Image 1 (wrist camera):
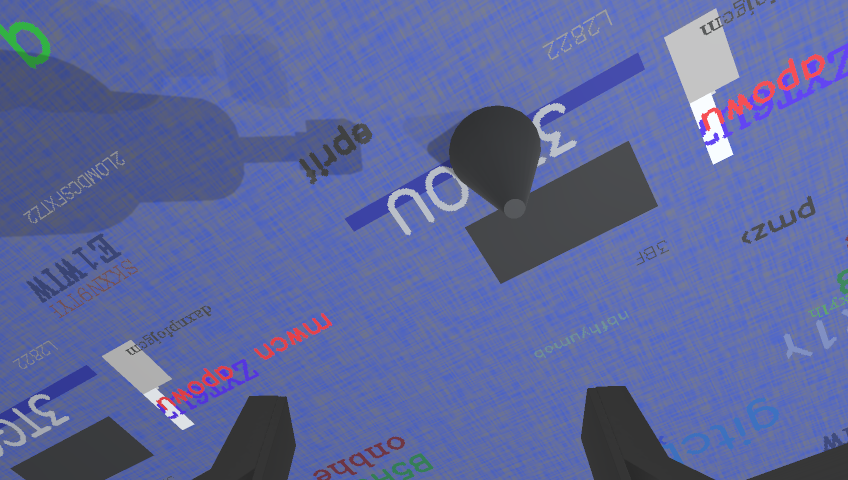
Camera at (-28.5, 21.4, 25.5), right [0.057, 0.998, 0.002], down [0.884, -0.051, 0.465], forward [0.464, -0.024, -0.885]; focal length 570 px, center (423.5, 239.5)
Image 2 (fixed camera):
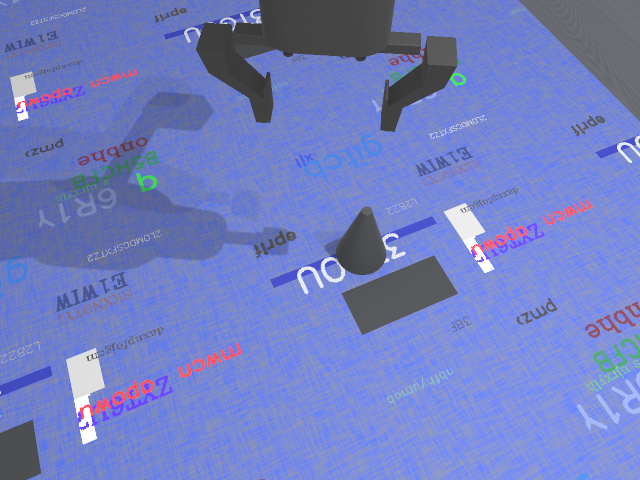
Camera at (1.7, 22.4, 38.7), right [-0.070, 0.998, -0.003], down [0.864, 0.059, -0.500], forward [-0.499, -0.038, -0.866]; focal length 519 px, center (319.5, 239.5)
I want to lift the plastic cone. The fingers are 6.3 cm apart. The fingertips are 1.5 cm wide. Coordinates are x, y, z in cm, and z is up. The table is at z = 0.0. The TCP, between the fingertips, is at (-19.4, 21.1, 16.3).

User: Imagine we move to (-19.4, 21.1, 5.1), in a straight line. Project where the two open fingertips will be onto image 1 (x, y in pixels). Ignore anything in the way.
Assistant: (350, 207) and (511, 201)

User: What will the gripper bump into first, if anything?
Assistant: The plastic cone

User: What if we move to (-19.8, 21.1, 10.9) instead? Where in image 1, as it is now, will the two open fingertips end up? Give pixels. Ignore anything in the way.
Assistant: (326, 274) and (538, 268)
